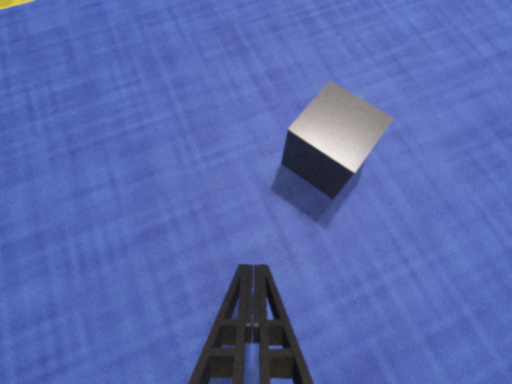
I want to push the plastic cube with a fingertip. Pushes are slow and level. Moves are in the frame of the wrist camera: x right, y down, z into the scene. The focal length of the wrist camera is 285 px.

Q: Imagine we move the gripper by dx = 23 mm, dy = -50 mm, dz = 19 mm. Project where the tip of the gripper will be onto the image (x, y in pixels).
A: (305, 144)

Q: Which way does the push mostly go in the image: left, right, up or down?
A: up

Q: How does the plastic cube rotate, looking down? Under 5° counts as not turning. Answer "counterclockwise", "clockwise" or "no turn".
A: clockwise

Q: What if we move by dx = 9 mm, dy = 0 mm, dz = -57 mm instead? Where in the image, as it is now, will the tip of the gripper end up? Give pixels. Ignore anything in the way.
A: (302, 369)
